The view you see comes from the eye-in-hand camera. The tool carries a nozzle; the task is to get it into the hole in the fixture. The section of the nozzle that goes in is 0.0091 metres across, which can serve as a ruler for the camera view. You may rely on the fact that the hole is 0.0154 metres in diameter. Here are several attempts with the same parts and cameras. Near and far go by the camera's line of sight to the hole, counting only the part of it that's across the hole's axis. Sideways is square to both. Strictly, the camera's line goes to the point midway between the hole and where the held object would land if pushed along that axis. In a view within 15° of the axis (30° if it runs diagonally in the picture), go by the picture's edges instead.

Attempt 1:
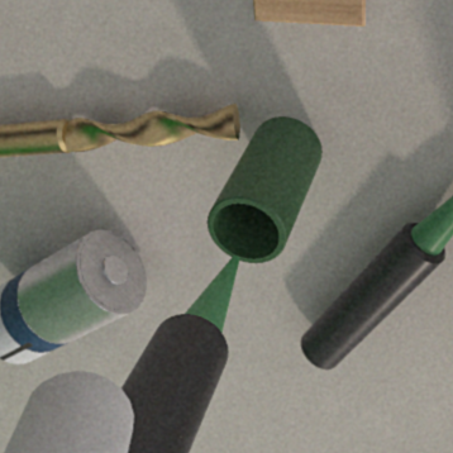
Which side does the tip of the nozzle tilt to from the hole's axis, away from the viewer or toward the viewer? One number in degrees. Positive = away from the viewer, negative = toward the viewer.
14.1
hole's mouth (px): [245, 231]

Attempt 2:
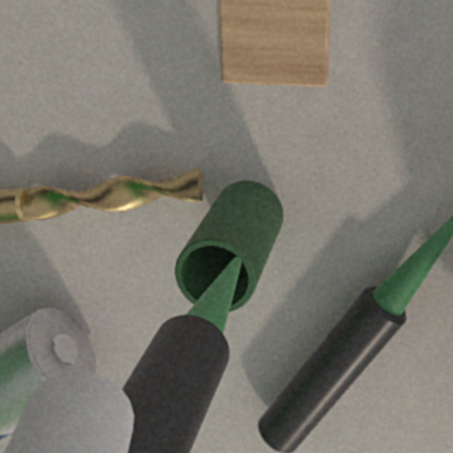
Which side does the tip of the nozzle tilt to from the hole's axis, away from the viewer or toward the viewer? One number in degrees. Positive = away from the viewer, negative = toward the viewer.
0.1
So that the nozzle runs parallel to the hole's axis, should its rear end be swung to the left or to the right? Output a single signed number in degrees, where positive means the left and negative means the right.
-0.3
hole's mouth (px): [214, 277]

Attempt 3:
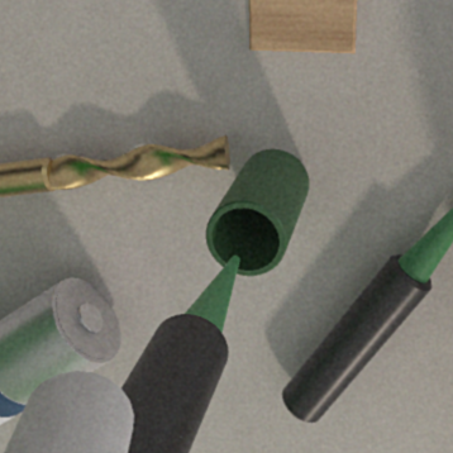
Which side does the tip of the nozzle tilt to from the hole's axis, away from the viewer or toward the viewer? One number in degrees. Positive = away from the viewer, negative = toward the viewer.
0.0
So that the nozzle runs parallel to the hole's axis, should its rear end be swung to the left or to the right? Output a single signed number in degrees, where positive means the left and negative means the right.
0.0
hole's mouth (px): [245, 239]

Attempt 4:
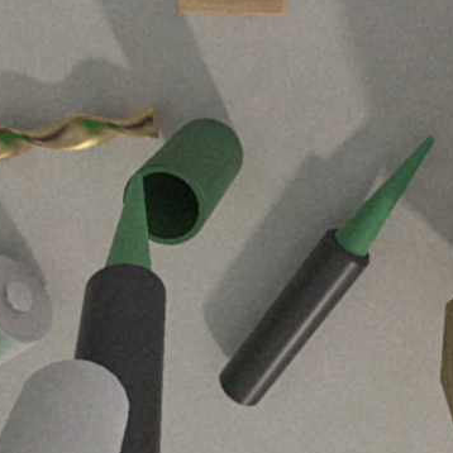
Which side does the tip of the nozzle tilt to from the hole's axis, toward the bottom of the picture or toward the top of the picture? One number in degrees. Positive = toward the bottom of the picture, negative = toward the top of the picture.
-14.6
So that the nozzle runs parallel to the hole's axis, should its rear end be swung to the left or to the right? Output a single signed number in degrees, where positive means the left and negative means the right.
14.5
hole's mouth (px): [164, 206]

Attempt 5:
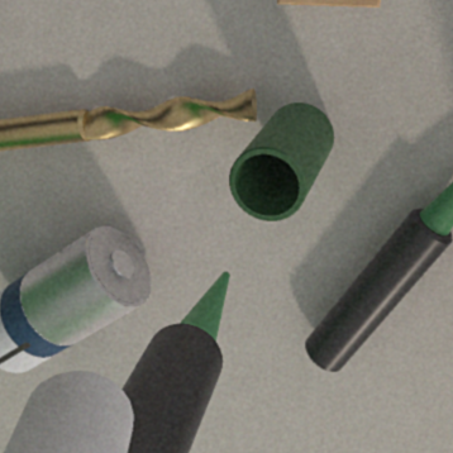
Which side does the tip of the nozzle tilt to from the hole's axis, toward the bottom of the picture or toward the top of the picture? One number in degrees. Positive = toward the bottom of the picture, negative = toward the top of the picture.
4.2
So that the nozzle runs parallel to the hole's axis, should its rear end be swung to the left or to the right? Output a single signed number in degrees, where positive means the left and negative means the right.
5.5
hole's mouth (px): [266, 185]

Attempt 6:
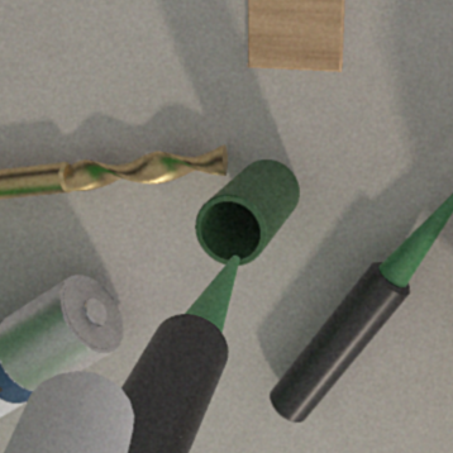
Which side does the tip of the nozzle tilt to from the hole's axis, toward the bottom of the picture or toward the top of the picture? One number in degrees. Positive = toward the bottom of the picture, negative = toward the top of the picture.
-5.1
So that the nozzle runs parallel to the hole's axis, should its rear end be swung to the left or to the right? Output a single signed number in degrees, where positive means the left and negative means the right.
4.0
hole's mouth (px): [230, 231]

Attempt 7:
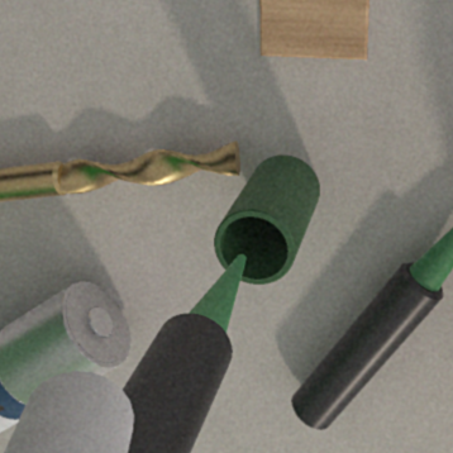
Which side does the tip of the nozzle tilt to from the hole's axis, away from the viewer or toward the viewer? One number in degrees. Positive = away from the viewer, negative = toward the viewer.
0.2
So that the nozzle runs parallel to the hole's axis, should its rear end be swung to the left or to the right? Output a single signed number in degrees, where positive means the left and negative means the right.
0.2
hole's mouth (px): [253, 248]
